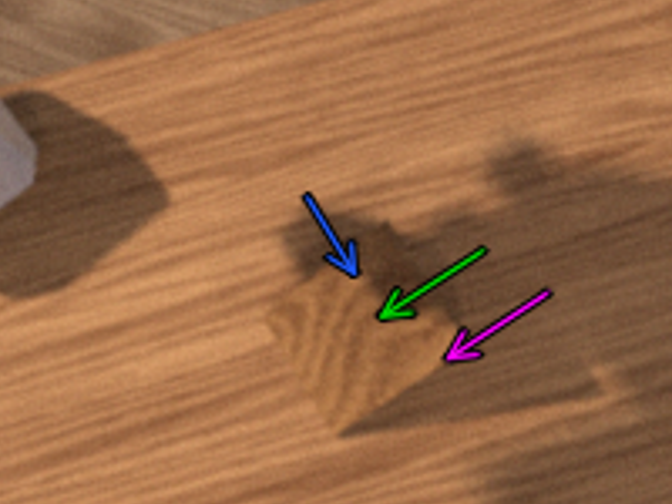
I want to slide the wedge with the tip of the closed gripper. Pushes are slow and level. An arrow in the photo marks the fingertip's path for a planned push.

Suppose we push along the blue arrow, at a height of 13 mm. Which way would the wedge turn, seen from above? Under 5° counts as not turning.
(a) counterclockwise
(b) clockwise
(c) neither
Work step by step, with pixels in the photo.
The push goes from [307, 197] to [354, 272].
In the photo, it goes mostly down.
The center of mass is at [381, 318].
The push's line passes through the center of mass.
Pushing down, through the center of mass, slides it with almost no turn.
Answer: c
